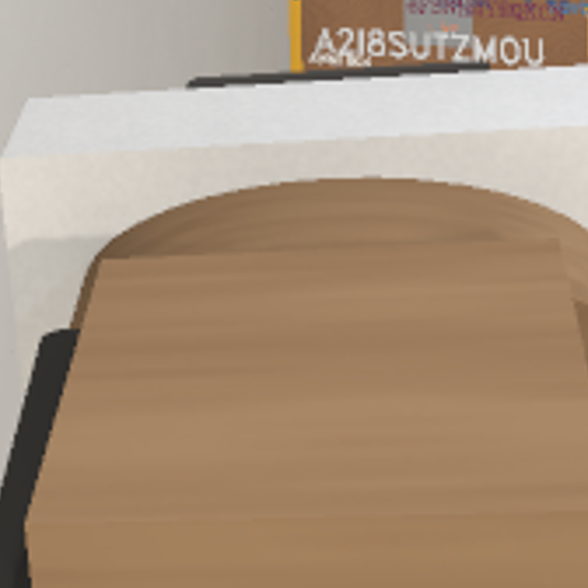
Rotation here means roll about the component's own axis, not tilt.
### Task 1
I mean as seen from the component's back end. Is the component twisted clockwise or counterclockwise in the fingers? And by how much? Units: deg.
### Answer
5 degrees counterclockwise
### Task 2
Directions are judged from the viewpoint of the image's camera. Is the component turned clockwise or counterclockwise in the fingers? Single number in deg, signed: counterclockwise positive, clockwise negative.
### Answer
5
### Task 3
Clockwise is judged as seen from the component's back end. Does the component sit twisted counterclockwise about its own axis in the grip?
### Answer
Yes
